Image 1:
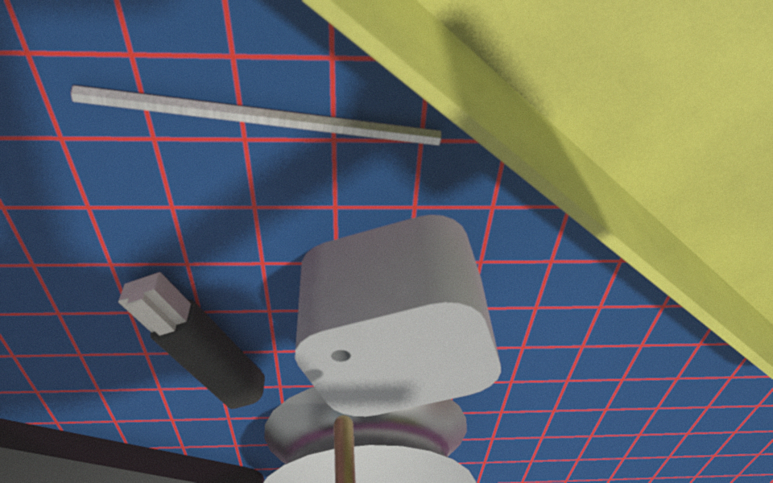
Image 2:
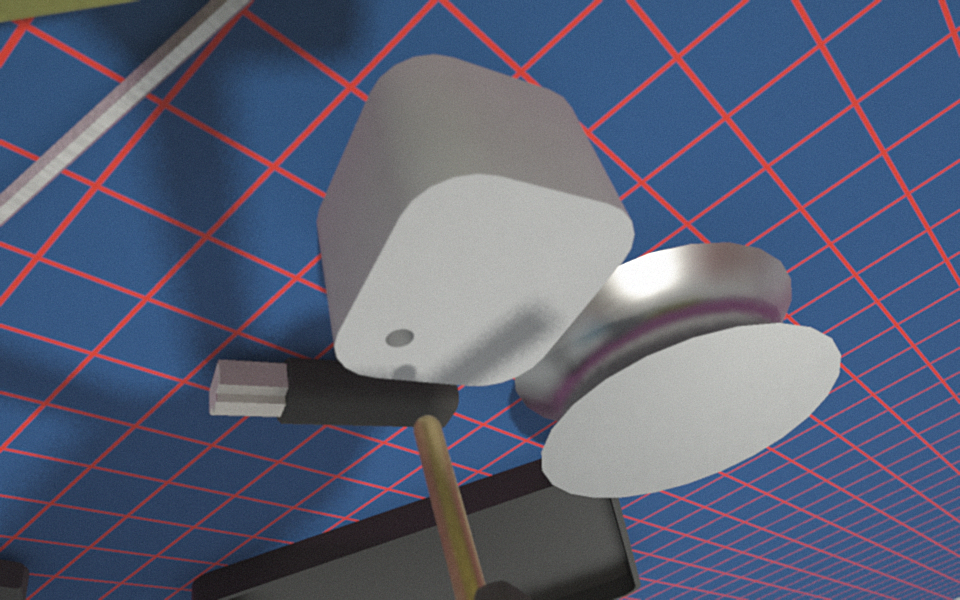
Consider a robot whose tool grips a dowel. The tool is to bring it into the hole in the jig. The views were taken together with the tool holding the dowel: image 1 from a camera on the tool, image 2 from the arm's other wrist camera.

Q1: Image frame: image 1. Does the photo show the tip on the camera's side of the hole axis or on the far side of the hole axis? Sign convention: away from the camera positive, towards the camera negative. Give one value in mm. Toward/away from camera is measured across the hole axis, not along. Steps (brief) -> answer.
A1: Image 1: tip at [343, 416], hole at [340, 355]
Image 2: tip at [424, 418], hole at [399, 338]
Let g be the gap along the axis, d the offset away from image 1's camera, and s the offset to the right in image 1
s ≈ 0.6 mm
In image 1 it looks 13.7 mm out along the axis: 0.81 g + 0.58 d = 13.7
In image 2 it looks 1.2 mm across the axis (right is positive): 0.63 d + 0.78 s = 1.2
Solving: g = 16.1 mm, d = 1.2 mm
Final answer: 1.2

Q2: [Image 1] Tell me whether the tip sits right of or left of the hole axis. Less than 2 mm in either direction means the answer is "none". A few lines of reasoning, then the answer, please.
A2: Tip at [343, 416], hole at [340, 355]
Gap along the axis ≈ 16.0 mm
Pushed straight in, it lands at [343, 358]
Its miss has a component of 2.2 px right
Scale that way ≈ 4.02 px/mm
Offset = 2.2 / 4.02 = 0.5 mm
Final answer: none

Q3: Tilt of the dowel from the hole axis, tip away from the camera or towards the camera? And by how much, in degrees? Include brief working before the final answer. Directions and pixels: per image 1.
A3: Tip at [343, 416]
10 mm back along its center line: [344, 457]
If it were straight, that would be at [343, 457]
The difference has a component of 0.4 px away from the camera
At about 2.17 px/mm, that's 0.4 / 2.17 = 0.2 mm
Its back end leans asin(0.2 / 10) = 1° that way, so its tip points towards the camera
Final answer: towards, 1 degree

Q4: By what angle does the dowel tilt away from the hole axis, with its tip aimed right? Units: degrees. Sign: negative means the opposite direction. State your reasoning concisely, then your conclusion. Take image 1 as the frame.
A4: Tip at [343, 416]
10 mm back along its center line: [344, 457]
If it were straight, that would be at [343, 457]
The difference has a component of 1.4 px right
At about 4.59 px/mm, that's 1.4 / 4.59 = 0.3 mm
Its back end leans asin(0.3 / 10) = 2° that way, so its tip points left
Final answer: -2
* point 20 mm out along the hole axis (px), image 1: [340, 429]
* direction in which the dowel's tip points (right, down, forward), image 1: [-0.08, -0.70, 0.71]
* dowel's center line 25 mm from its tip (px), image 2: [465, 570]
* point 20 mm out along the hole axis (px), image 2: [421, 439]
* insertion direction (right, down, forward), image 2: [-0.23, -0.75, 0.62]
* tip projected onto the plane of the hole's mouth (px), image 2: [406, 338]
